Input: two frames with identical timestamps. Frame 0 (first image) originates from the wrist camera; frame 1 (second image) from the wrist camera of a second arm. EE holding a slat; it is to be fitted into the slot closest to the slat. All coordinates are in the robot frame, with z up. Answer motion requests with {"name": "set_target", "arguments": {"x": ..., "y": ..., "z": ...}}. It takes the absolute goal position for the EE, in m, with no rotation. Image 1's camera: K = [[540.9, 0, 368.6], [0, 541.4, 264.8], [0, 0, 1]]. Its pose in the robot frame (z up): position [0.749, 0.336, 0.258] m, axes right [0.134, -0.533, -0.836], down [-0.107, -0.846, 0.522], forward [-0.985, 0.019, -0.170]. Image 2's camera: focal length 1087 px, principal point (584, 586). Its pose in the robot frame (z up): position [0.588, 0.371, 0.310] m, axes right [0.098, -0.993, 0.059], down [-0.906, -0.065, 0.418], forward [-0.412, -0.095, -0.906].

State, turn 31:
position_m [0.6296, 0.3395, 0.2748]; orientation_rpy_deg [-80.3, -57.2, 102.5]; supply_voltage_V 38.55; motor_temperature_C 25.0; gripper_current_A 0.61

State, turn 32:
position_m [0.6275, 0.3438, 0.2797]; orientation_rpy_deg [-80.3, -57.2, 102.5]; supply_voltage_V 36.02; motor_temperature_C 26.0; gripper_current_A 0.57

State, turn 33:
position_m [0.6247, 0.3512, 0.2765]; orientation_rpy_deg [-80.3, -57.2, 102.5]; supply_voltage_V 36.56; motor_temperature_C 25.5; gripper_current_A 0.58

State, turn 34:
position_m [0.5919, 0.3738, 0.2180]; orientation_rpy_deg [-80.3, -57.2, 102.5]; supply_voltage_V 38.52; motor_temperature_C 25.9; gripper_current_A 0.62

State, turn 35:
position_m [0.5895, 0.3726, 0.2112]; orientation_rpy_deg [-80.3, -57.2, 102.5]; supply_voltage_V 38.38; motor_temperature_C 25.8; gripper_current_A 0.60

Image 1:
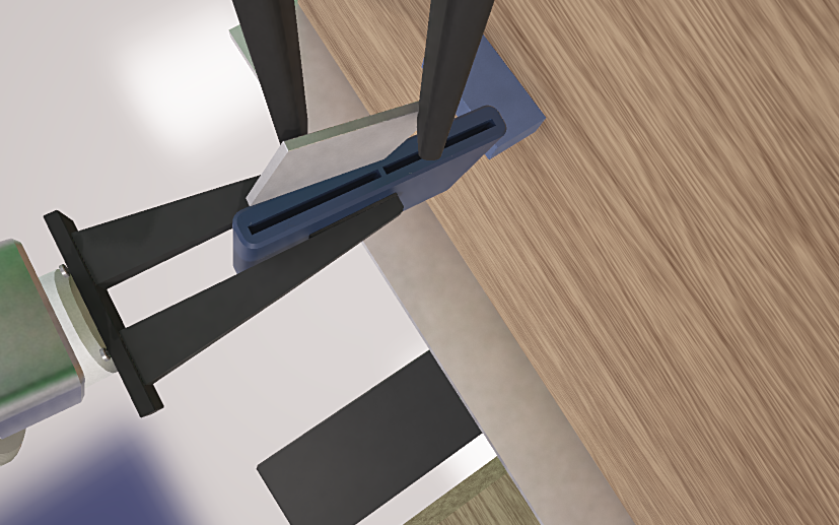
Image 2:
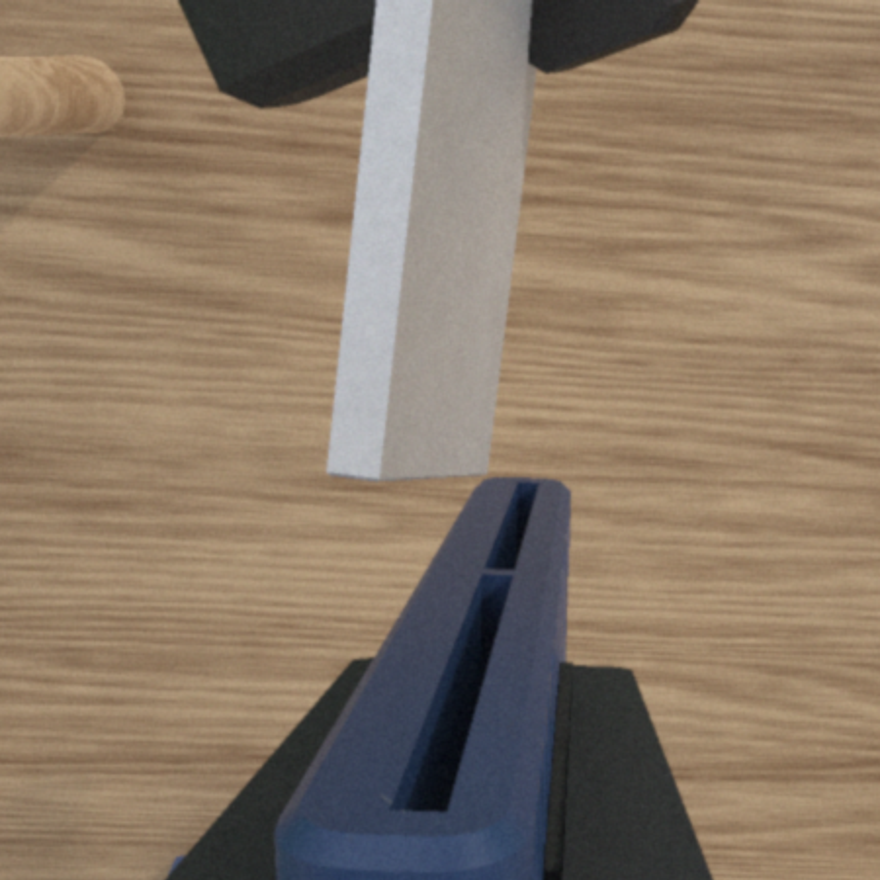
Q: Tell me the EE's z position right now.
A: 0.2112 m
